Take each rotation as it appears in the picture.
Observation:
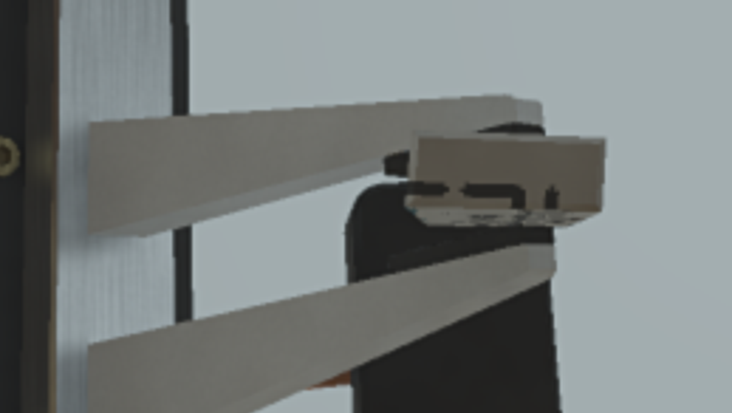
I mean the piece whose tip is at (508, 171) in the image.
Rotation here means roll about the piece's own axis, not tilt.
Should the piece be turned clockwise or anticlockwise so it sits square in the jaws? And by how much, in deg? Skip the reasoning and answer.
anticlockwise, 8.2°
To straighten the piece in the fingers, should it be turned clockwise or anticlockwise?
anticlockwise
